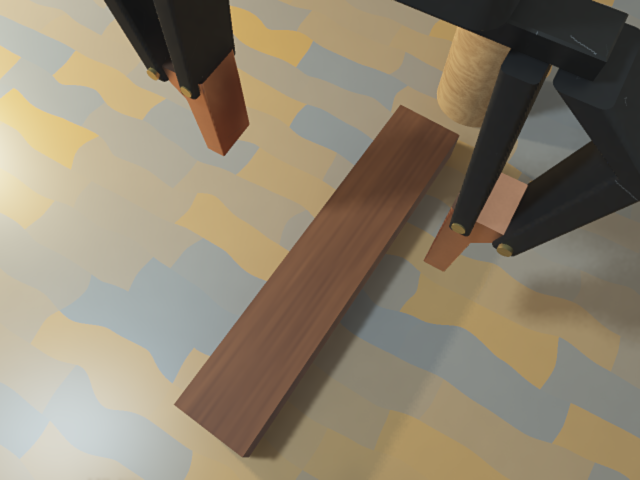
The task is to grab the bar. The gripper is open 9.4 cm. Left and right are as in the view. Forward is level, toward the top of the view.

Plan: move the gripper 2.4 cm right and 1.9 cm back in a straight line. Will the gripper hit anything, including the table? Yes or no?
No
